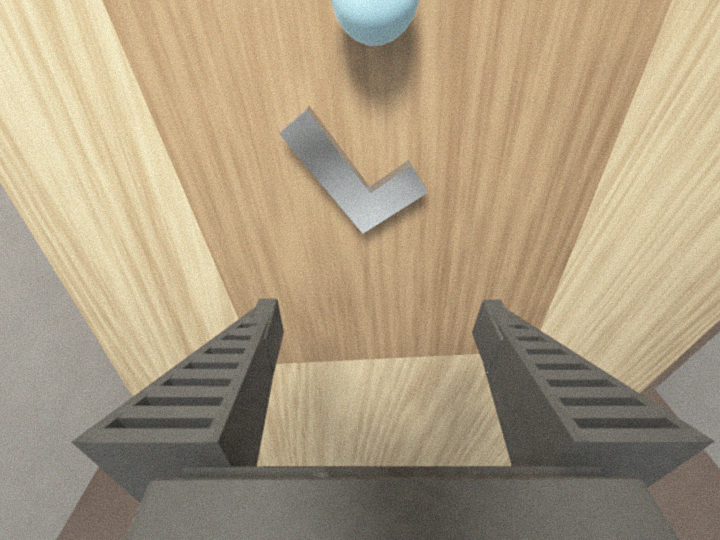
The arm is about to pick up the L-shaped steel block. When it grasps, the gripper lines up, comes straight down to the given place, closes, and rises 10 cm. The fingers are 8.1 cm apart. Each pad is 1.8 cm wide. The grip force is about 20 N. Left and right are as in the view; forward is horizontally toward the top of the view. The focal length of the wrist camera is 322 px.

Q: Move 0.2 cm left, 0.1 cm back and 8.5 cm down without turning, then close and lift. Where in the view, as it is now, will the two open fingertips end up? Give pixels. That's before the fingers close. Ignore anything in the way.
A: (303, 217) and (432, 219)

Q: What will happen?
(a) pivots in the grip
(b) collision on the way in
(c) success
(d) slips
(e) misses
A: d
